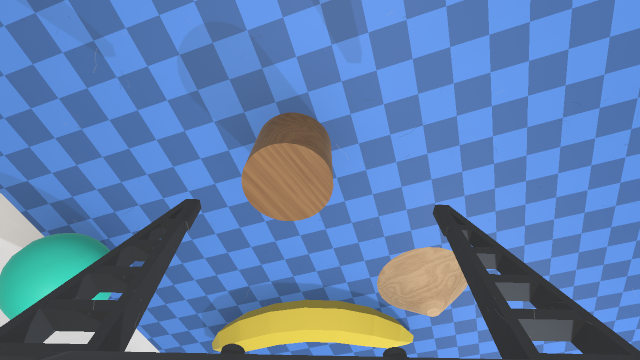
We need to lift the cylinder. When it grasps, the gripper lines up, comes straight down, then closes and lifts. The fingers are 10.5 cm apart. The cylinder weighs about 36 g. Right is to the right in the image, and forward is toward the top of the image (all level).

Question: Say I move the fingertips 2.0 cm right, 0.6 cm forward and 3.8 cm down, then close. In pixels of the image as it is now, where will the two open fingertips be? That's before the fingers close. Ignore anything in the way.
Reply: (258, 154) and (451, 158)

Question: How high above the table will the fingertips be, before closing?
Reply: 1.4 cm

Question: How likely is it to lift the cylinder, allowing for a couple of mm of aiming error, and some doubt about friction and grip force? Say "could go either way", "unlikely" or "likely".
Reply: unlikely

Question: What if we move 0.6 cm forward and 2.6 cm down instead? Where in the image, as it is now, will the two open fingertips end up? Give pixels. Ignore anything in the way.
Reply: (215, 164) and (420, 169)

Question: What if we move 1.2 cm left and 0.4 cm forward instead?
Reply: (171, 195) and (408, 200)

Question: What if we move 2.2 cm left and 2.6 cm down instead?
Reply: (175, 174) and (375, 179)

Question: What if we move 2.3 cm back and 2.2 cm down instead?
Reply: (222, 214) and (413, 218)

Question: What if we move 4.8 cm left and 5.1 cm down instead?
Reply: (147, 153) and (325, 157)

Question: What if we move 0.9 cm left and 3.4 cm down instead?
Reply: (204, 167) and (397, 172)

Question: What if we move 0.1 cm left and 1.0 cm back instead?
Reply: (203, 220) and (428, 225)
